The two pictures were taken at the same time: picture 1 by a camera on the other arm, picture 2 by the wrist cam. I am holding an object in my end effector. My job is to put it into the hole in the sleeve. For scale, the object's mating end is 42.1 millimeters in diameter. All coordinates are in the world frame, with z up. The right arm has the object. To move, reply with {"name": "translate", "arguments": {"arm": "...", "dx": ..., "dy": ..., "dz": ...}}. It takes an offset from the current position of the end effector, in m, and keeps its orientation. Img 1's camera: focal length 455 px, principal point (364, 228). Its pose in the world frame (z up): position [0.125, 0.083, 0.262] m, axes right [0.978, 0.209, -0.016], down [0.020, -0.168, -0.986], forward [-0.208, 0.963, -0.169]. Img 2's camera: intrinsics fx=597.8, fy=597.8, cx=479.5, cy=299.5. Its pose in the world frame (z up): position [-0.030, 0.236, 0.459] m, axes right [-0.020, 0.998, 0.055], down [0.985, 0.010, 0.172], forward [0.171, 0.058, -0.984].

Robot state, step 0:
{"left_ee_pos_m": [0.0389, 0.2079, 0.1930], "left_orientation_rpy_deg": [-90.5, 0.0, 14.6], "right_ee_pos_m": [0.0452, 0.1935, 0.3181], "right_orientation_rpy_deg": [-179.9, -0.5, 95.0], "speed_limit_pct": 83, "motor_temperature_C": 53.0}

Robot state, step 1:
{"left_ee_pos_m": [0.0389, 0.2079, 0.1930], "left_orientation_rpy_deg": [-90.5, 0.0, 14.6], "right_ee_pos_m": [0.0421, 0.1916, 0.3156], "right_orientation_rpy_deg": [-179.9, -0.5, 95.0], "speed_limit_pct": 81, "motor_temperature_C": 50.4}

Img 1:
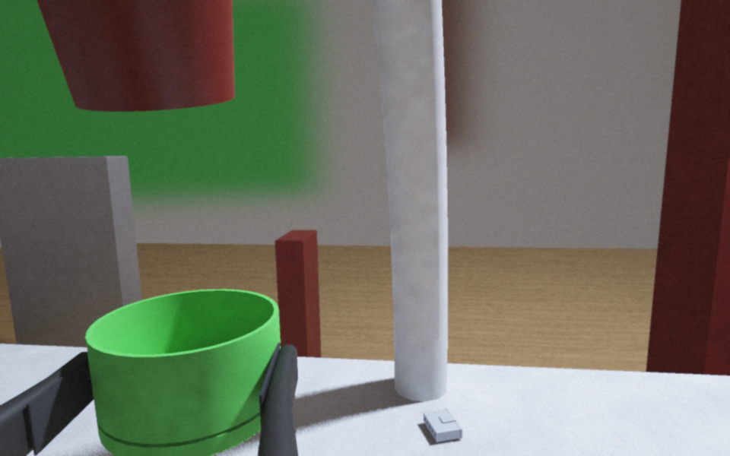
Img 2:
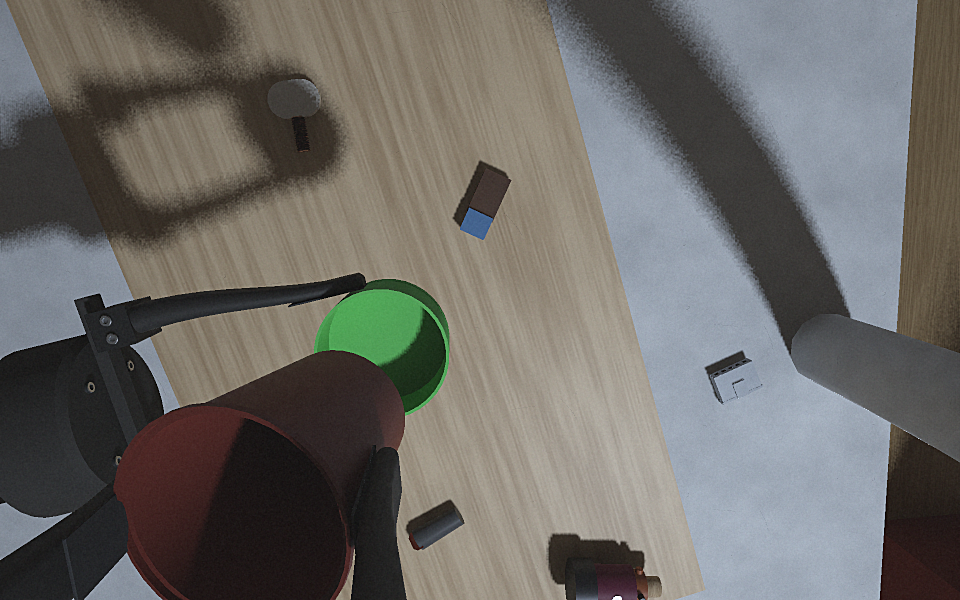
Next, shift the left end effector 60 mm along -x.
{"name": "translate", "arguments": {"arm": "left", "dx": -0.0600, "dy": 0.0000, "dz": 0.0000}}

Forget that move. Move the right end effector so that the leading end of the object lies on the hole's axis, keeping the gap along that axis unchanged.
{"name": "translate", "arguments": {"arm": "right", "dx": -0.0004, "dy": 0.0051, "dz": 0.0000}}
